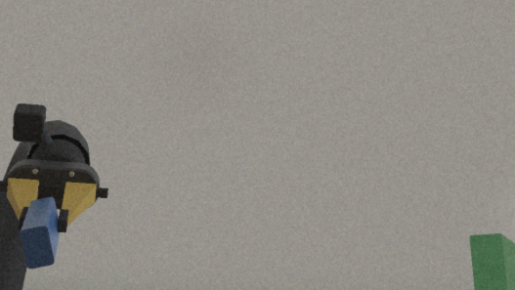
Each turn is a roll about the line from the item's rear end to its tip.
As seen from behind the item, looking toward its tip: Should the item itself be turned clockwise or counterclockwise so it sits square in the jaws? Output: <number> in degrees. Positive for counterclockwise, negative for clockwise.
16
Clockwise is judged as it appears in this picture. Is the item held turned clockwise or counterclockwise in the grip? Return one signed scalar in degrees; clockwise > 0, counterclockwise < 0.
-16
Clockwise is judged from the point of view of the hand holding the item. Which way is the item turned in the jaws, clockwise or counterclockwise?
clockwise
